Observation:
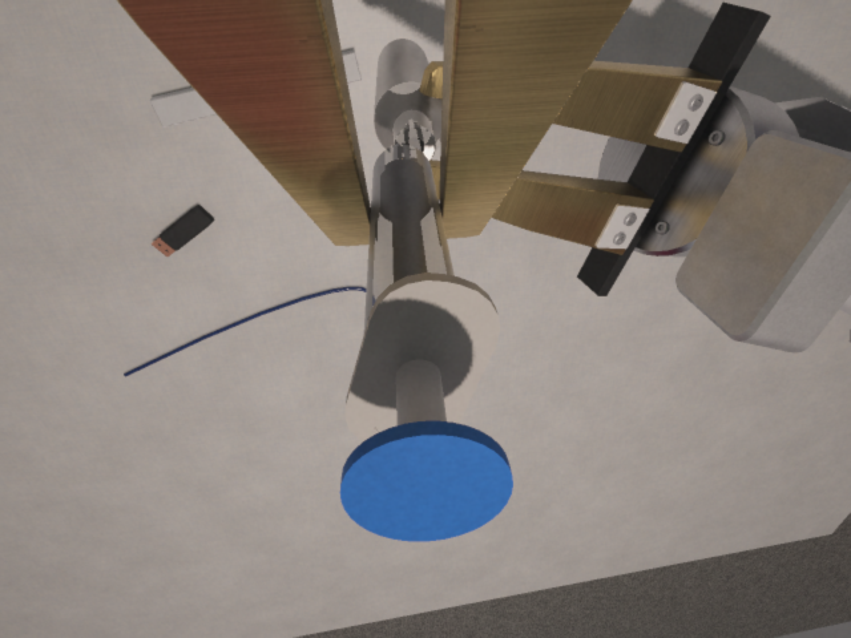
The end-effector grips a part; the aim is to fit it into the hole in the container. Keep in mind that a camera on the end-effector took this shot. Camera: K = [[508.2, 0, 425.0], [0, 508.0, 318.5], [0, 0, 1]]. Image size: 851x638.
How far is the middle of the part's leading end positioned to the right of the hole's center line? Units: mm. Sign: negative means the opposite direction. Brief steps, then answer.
Leading end at (400, 149), hole at (415, 147)
Gap along the axis ≈ 0.7 mm
Pushed straight in, it lands at (400, 149)
Its miss has a component of 14.5 px to the left
Scale that way ≈ 4.18 px/mm
Offset = 14.5 / 4.18 = 3.5 mm
Answer: -3.5
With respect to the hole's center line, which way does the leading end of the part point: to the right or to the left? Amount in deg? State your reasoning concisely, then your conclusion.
Leading end at (400, 149)
50 mm back along its center line: (408, 249)
If it were straight, that would be at (408, 249)
The difference has a component of 0.0 px to the right
At about 6.32 px/mm, that's 0.0 / 6.32 = 0.0 mm
Its back end leans asin(0.0 / 50) = 0° that way
Answer: 0 degrees
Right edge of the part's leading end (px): (407, 149)
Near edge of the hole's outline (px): (414, 137)
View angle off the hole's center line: 17 degrees
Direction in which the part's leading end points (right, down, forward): [-0.06, -0.58, 0.81]
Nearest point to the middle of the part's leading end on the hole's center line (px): (415, 148)
